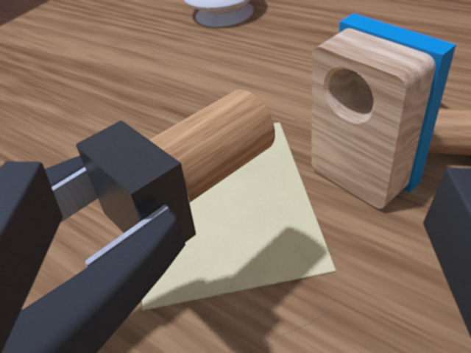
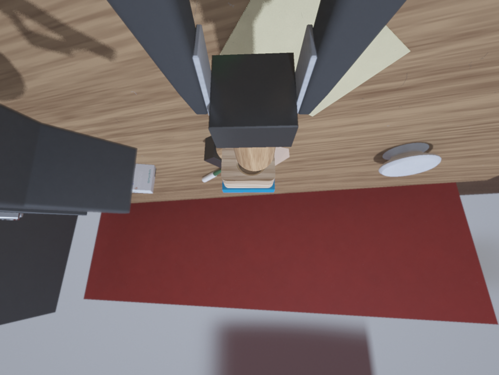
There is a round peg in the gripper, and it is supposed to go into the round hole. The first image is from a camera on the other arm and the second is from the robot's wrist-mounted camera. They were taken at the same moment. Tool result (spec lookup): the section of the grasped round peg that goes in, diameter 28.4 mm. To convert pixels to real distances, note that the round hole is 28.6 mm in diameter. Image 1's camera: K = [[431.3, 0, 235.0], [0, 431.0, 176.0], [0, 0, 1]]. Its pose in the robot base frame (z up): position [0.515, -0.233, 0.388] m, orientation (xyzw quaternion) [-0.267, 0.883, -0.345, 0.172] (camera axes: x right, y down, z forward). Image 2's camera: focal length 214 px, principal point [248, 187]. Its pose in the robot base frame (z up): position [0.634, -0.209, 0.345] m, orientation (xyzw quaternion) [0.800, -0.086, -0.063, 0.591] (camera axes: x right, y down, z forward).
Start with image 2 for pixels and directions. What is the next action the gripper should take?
Swing the round peg's rear end 3° further from the camera, pivoting on its tip. Shift the round peg 2.6 mm to the left and 22.3 mm further from the camera. Then guide it straight in.
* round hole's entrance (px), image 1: [347, 96]
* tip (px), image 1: [250, 120]
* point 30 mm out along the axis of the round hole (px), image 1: [309, 123]
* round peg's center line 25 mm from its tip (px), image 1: [206, 148]
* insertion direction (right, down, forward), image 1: [0.74, -0.54, 0.41]
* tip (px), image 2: [254, 152]
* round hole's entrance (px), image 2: [251, 161]
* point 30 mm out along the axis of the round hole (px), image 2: [251, 147]
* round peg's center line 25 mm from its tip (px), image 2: [254, 136]
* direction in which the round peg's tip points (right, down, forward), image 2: [0.04, 0.24, 0.97]
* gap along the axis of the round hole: 65.0 mm
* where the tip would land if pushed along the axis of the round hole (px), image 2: [253, 181]
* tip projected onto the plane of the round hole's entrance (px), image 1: [347, 56]
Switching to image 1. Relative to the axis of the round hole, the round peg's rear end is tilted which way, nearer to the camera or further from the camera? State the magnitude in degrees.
4° nearer
